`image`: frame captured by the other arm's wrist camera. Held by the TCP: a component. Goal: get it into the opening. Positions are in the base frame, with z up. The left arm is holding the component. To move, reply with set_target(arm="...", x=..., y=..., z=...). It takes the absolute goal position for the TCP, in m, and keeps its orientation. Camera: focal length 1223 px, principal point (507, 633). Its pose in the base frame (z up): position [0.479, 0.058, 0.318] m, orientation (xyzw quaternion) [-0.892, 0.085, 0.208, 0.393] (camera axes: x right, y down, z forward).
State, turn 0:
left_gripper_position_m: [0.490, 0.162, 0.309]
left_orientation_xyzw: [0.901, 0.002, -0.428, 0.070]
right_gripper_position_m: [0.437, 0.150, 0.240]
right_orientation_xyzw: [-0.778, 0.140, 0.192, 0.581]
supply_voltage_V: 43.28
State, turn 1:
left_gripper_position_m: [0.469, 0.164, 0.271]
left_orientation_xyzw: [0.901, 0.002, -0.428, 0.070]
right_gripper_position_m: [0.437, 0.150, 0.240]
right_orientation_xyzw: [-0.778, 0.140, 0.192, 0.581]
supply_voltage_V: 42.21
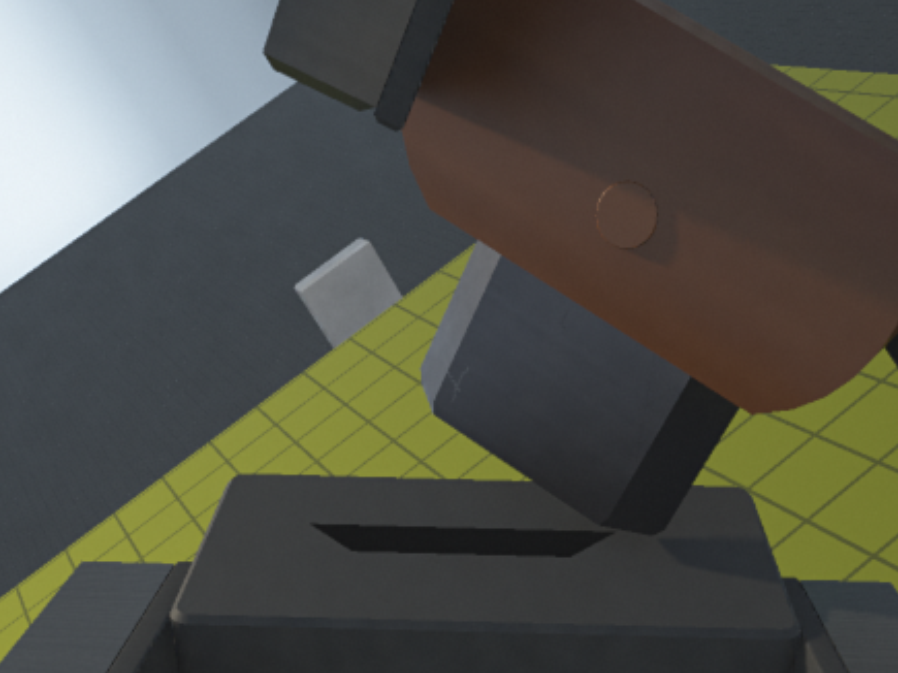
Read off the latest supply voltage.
42.21 V

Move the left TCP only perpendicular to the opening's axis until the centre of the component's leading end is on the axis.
set_target(arm="left", x=0.464, y=0.158, z=0.275)

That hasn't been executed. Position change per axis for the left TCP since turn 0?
[-0.021, 0.002, -0.038]
